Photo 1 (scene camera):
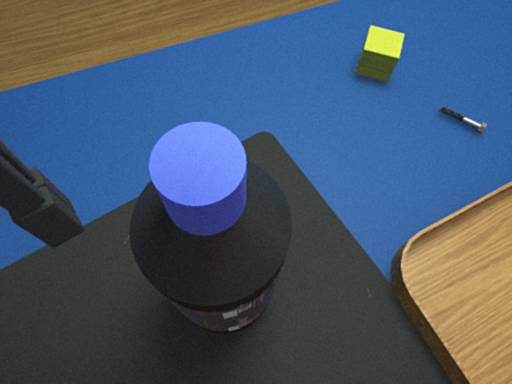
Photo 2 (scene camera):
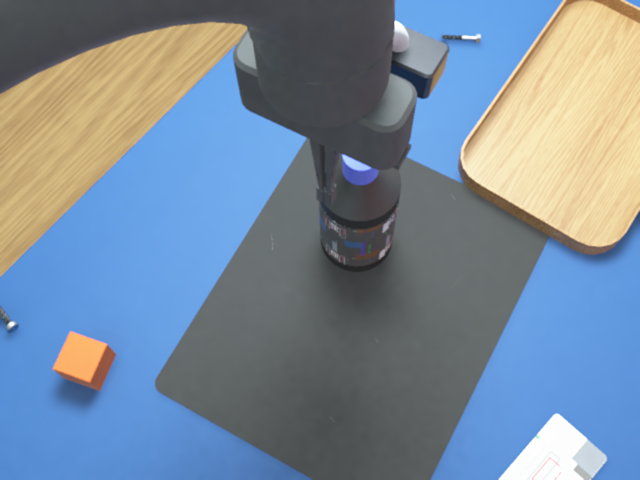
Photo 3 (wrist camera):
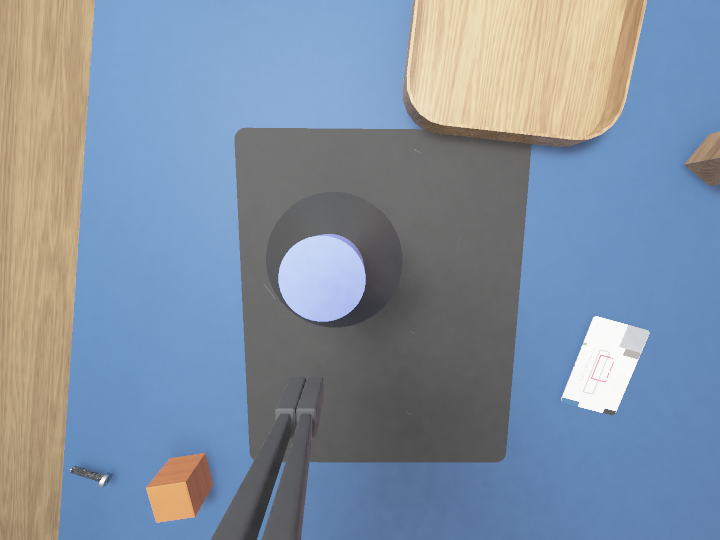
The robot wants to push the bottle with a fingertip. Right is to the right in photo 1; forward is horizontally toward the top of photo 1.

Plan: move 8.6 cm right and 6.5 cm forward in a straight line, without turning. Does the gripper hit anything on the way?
Yes.
